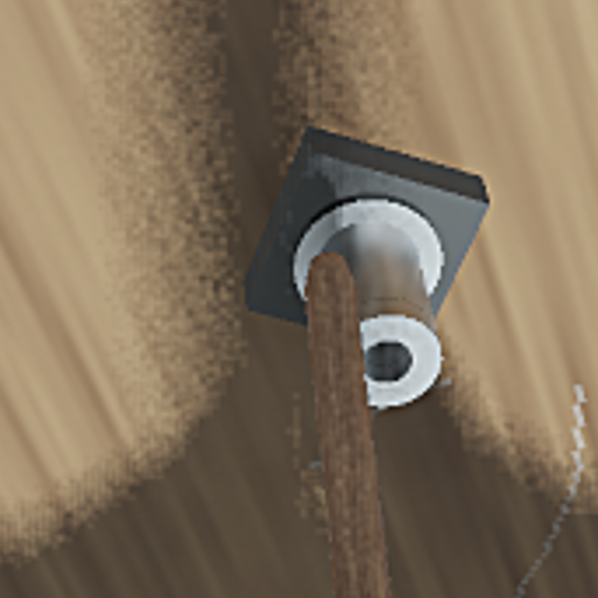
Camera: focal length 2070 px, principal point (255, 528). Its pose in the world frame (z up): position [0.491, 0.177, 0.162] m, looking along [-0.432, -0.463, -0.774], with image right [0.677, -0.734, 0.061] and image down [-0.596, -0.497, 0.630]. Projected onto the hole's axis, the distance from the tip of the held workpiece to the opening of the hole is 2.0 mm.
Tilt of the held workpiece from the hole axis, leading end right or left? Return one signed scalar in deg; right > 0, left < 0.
3
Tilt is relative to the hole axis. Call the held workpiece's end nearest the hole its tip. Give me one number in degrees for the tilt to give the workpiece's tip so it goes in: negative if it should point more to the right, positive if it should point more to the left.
+3°
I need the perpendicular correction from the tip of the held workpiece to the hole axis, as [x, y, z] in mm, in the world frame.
[-4.5, -11.4, 0.0]
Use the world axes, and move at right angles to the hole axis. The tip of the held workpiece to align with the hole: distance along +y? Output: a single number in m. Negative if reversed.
-0.011
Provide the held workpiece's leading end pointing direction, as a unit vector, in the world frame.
[0.27, 0.26, -0.93]
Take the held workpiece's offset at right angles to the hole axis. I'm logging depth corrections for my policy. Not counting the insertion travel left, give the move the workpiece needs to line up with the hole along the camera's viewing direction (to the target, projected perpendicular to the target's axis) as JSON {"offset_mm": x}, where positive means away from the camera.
{"offset_mm": 12}
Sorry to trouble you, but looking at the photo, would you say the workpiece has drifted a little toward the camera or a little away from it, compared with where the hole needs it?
toward
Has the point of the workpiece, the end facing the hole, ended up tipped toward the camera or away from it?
Toward the camera
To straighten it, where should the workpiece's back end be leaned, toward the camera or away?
It should be leaned toward the camera.
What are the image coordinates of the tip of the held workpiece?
(327, 262)
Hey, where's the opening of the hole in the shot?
(386, 362)
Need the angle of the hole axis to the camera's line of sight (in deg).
35 degrees
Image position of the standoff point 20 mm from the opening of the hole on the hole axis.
(416, 513)
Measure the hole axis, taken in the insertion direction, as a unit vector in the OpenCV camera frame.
[-0.06, -0.63, 0.77]
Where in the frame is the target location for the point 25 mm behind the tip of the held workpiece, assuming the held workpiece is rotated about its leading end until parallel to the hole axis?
(359, 454)
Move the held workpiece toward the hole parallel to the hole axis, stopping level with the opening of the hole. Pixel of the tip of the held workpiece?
(325, 249)
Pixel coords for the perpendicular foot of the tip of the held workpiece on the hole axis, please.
(389, 375)
